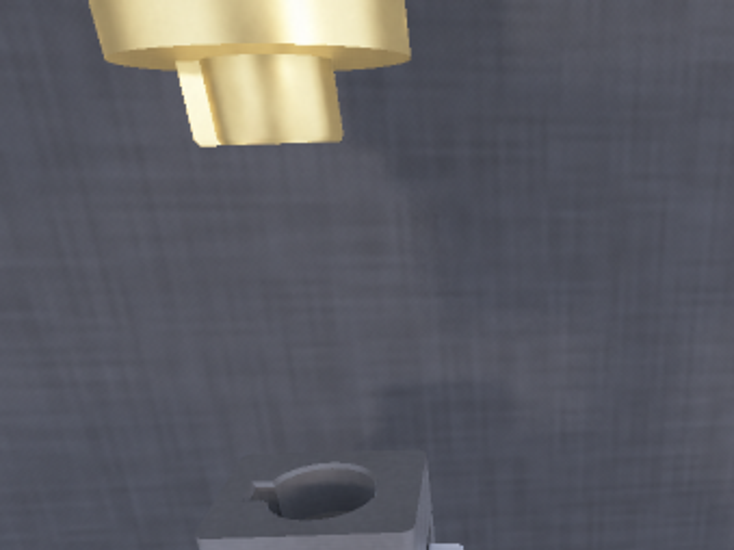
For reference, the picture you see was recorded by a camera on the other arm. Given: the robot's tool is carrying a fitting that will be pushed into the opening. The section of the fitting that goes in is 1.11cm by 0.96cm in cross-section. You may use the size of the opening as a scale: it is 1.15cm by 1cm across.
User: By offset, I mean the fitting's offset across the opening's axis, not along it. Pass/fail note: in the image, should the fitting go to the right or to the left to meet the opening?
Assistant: To the left
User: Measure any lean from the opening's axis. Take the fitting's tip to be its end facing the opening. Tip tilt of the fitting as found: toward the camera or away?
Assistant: As found, the tip is tilted 5.0° toward the camera.
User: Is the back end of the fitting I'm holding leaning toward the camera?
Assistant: No.
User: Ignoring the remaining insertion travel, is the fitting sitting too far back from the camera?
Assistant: Yes.
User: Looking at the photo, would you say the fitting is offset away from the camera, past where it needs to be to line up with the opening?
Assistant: Yes
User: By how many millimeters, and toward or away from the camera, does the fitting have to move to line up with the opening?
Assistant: 5 mm toward the camera.
